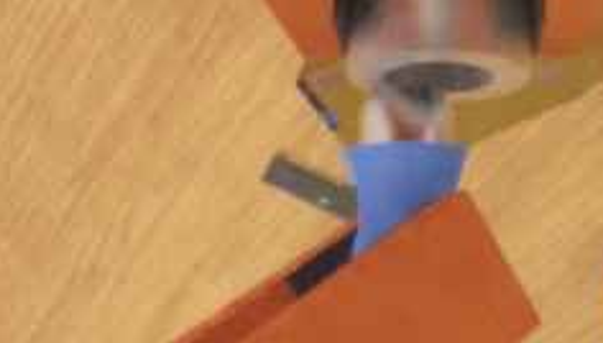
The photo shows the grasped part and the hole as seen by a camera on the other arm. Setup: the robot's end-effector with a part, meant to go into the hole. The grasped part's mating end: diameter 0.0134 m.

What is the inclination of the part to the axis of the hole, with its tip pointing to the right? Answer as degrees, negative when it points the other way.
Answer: -1
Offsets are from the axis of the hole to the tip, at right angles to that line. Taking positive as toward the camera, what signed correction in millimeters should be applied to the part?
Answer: +5.4 mm
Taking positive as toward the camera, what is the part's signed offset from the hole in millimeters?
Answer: -5.4 mm
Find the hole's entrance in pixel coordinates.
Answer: [438, 78]
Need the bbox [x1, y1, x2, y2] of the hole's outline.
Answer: [383, 61, 494, 93]
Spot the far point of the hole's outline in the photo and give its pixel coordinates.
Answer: [437, 93]
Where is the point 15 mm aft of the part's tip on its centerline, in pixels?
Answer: [407, 198]
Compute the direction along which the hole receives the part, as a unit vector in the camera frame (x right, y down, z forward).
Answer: [0.00, -0.96, 0.26]
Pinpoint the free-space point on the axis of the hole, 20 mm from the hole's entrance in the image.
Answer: [438, 226]
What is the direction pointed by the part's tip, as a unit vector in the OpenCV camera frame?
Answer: [-0.02, -0.97, 0.22]
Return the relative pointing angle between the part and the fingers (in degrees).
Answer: 56°
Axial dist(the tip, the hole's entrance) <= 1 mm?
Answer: yes
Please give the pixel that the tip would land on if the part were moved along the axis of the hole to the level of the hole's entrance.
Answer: [406, 89]
